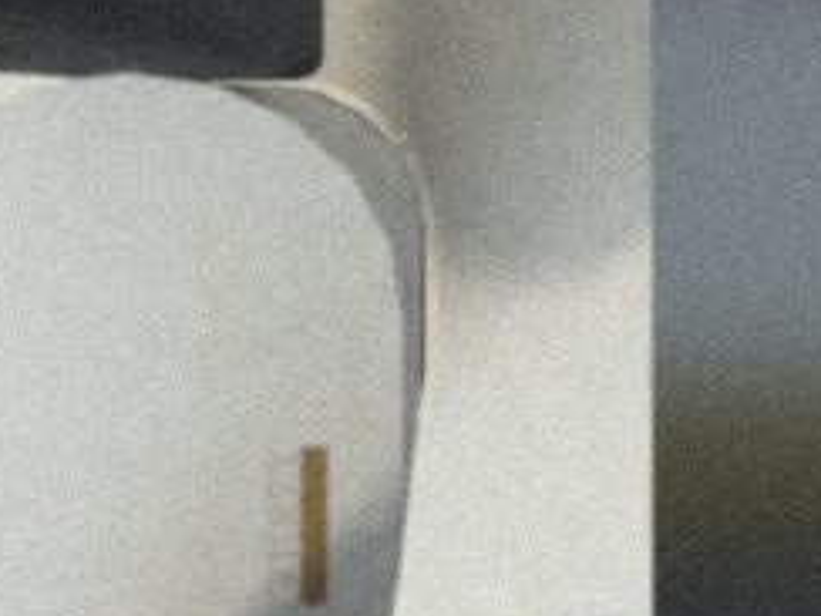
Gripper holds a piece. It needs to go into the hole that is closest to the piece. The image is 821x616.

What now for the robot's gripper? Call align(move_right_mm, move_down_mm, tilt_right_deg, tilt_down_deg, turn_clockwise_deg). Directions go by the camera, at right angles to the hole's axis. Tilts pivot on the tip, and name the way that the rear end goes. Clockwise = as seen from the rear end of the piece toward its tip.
align(0.0, -0.1, 0, 0, 0)
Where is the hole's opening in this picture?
(264, 306)
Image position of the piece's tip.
(249, 323)
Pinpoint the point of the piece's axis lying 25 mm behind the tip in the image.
(207, 368)
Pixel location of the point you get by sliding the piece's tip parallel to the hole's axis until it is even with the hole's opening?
(265, 307)
